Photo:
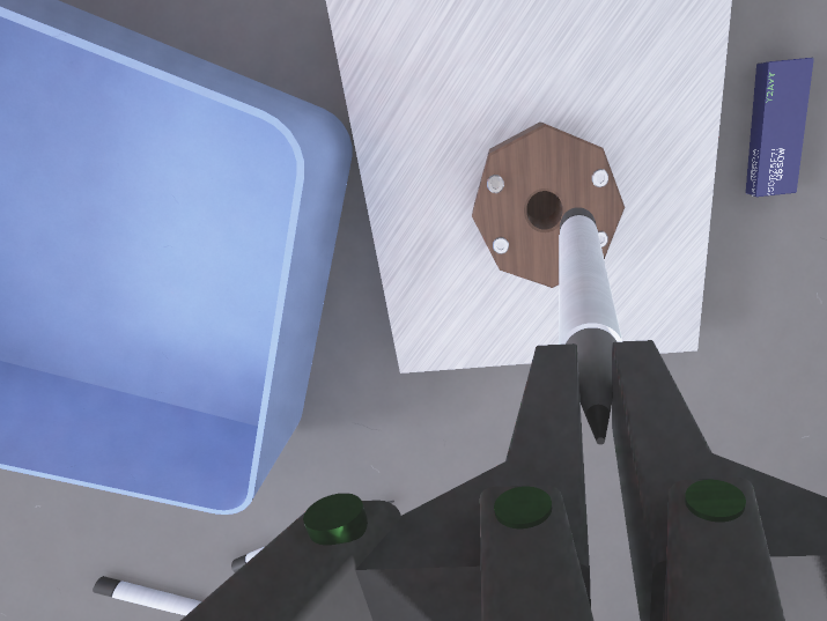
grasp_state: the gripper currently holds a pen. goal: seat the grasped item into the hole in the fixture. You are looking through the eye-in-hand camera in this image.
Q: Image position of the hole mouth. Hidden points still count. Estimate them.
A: [544, 210]
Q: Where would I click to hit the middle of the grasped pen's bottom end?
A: [577, 225]
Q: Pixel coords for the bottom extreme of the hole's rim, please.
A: [545, 230]
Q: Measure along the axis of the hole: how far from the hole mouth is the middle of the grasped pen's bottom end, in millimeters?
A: Hard to tell when looking along the axis: probably 52 to 77 mm. A side view would help.
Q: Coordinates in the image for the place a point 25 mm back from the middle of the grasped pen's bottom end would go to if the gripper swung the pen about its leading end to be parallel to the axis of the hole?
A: [590, 243]
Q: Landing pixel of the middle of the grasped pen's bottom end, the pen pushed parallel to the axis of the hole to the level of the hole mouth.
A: [557, 196]
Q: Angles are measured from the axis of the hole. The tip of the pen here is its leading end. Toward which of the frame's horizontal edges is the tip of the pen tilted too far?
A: Toward the top edge
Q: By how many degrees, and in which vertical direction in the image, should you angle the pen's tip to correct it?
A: 2.3° down
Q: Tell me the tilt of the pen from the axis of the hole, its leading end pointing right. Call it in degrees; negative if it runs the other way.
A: 6.1
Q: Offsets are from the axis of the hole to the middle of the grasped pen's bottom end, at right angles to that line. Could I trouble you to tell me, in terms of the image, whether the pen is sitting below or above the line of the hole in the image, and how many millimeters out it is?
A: Above, 5.5 mm
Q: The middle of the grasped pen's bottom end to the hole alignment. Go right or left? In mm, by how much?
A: 4.9 mm left
